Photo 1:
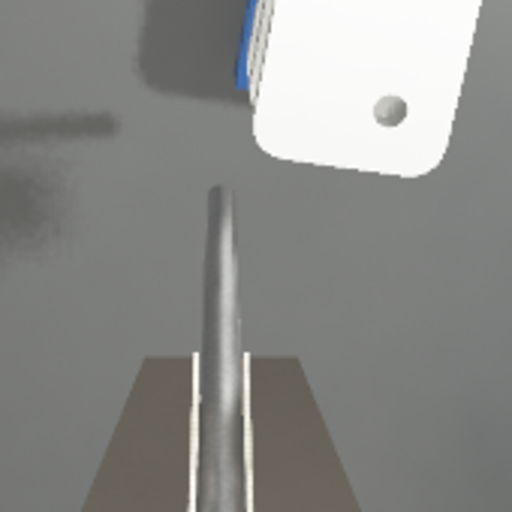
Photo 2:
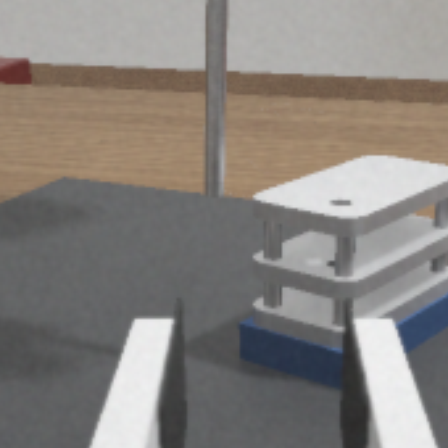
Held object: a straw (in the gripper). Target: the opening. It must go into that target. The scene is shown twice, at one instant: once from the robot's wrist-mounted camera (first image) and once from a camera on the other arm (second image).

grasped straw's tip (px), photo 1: (221, 198)
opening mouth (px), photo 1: (390, 110)
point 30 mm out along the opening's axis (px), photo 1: (418, 183)
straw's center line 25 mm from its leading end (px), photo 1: (221, 254)
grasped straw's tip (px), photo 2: (214, 195)
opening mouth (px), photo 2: (340, 202)
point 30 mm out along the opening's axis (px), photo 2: (345, 81)
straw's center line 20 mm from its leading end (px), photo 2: (215, 114)
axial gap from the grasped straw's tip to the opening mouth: 1.9 mm
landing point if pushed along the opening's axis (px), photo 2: (214, 202)
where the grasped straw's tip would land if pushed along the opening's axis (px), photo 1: (220, 194)
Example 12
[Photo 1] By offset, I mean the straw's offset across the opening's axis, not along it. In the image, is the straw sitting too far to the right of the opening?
No
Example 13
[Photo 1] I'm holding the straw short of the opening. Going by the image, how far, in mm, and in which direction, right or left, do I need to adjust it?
31.2 mm, right
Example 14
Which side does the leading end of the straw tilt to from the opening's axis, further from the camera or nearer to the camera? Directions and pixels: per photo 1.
further
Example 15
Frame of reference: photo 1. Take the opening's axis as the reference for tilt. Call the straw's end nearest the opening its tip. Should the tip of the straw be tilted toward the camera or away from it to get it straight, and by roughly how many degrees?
Toward the camera, 5°
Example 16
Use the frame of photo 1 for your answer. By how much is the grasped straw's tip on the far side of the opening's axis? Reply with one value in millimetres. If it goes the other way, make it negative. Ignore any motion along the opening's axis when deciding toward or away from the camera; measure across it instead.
8.9
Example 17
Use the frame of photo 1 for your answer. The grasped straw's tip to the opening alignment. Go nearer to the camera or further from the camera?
nearer
